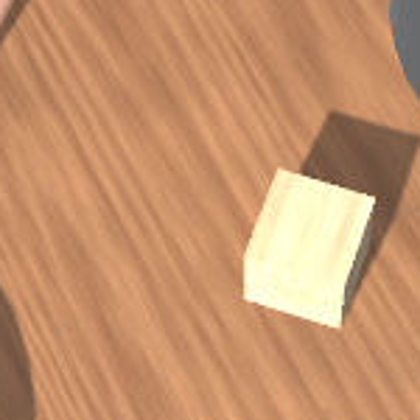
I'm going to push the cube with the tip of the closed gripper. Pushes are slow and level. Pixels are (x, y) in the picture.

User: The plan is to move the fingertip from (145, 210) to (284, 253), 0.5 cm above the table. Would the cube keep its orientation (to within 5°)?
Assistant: Yes
